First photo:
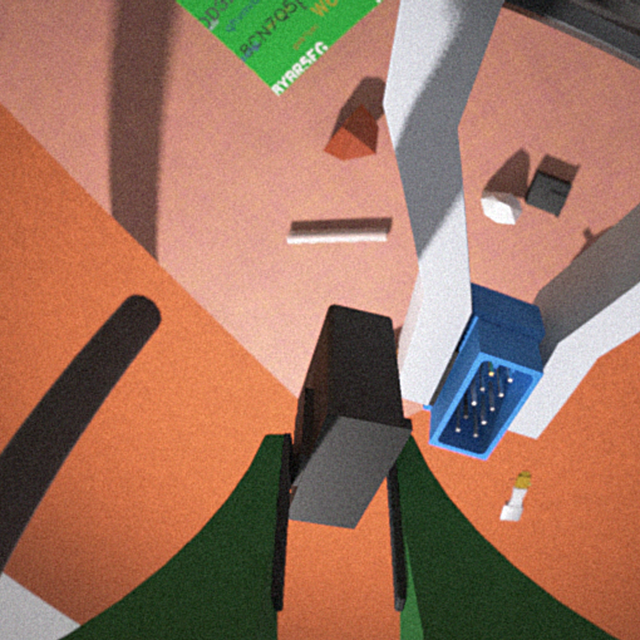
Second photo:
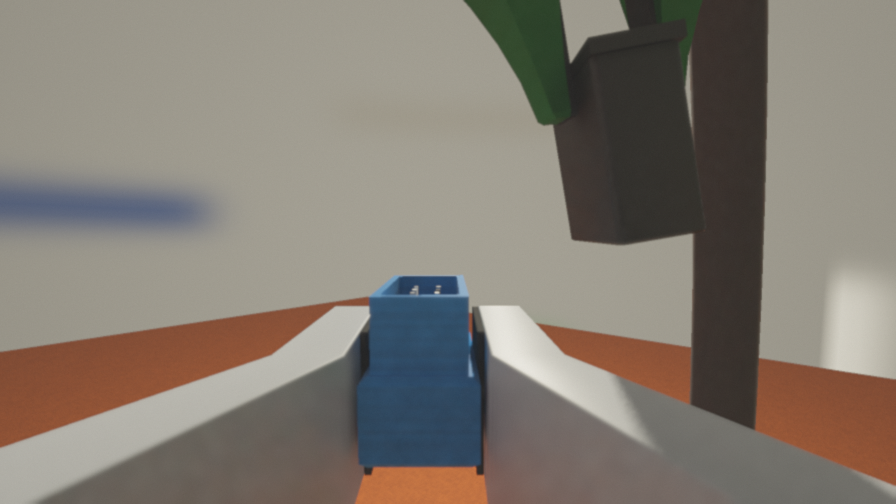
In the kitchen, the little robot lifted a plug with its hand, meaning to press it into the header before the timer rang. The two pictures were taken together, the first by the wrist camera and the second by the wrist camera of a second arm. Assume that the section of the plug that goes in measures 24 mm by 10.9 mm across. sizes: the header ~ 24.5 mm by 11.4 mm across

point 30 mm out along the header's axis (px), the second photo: x=423, y=104
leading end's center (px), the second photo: x=626, y=236
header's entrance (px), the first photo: x=483, y=411
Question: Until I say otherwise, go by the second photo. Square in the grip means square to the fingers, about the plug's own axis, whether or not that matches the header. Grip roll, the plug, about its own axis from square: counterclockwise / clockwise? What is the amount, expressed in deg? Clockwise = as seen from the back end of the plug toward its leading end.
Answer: clockwise, 16°
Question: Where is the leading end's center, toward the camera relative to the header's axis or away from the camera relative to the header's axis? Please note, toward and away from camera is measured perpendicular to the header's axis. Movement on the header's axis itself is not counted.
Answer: toward
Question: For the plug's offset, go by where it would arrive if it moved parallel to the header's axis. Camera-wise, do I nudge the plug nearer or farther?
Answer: farther
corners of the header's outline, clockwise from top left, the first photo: x=483, y=358, x=535, y=376, x=483, y=455, x=435, y=441
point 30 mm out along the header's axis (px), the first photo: x=487, y=535
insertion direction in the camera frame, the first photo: [0.16, -0.64, 0.75]
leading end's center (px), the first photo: x=341, y=362
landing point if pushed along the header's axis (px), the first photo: x=348, y=336
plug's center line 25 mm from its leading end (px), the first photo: x=342, y=479
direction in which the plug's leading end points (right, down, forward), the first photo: [0.00, -0.68, 0.73]
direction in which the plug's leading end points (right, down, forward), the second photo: [0.17, 0.98, 0.05]
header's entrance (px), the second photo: x=424, y=284
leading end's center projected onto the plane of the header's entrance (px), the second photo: x=625, y=289
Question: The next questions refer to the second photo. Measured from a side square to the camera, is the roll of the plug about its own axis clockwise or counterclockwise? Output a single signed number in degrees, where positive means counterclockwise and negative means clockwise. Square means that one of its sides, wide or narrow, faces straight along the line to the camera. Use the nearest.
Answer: 21
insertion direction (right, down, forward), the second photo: [0.00, 1.00, 0.05]
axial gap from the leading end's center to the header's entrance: 8 mm
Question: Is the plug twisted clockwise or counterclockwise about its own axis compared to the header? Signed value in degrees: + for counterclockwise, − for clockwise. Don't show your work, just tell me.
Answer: -2
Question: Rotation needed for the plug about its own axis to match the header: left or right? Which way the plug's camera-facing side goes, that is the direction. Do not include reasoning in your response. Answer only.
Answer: right
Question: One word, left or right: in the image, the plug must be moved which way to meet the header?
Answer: left
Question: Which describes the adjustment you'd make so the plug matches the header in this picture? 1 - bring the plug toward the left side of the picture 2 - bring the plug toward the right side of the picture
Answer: 1
